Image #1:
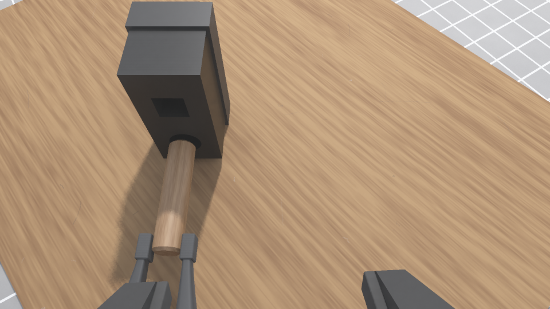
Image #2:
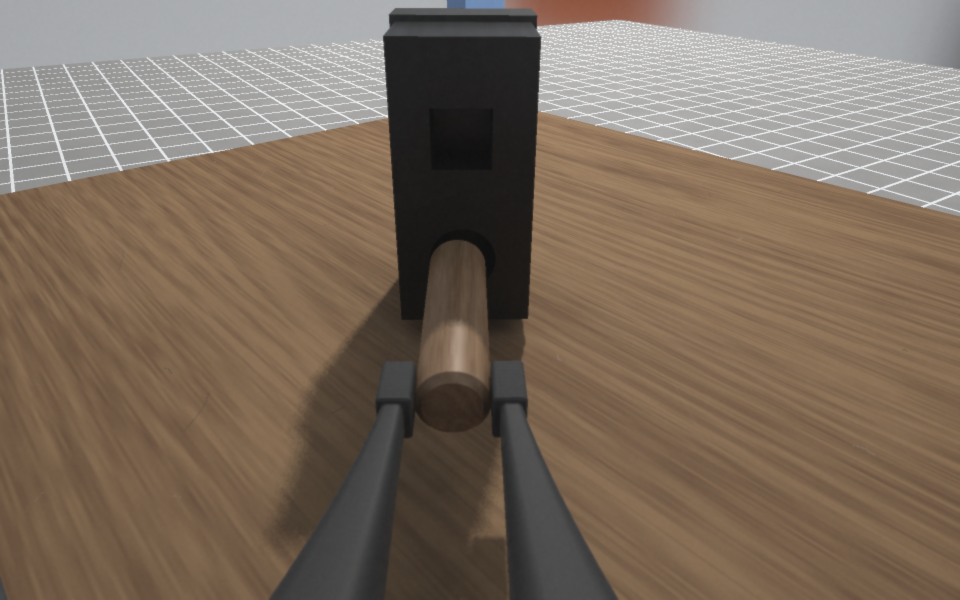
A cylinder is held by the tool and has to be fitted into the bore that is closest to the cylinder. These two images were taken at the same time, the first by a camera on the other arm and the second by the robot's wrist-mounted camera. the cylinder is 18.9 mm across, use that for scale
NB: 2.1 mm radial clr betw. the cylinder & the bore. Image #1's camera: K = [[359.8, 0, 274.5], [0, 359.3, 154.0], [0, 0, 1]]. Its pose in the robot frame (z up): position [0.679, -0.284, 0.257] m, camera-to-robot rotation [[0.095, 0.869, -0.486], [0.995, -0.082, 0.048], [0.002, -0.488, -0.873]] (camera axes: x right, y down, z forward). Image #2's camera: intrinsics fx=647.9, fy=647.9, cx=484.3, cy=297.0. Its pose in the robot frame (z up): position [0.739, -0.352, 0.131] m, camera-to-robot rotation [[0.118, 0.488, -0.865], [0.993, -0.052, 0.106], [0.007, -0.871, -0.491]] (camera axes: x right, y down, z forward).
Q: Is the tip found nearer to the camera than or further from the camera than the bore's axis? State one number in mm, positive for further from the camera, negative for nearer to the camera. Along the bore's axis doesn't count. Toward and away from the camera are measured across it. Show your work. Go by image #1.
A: Image #1: tip at [182, 144], bore at [185, 142]
Image #2: tip at [457, 262], bore at [462, 259]
Let g be the gap along the axis, d the offset away from image #1's camera, and s the offset to the right in image #1
s ≈ -1.6 mm
In image #1 it looks 1.9 mm out along the axis: 0.87 g + 0.5 d = 1.9
In image #2 it looks 1.0 mm out along the axis: 0.44 g + 0.87 d + 0.23 s = 1.0
Solving: g = 1.8 mm, d = 0.7 mm
Answer: 0.7
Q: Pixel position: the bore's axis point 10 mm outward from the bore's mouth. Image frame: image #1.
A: [183, 154]
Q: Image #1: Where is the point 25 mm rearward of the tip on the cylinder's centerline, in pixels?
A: [178, 175]
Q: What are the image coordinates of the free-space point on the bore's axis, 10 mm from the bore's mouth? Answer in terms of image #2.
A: [462, 272]
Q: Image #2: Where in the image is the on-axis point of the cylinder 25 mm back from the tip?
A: [456, 298]
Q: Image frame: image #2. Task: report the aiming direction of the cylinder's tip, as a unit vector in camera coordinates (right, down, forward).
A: [-0.02, -0.49, 0.87]
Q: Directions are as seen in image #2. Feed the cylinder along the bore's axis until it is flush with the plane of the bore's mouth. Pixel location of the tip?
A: [457, 260]
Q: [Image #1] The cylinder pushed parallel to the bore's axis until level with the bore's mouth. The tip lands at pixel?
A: [183, 142]
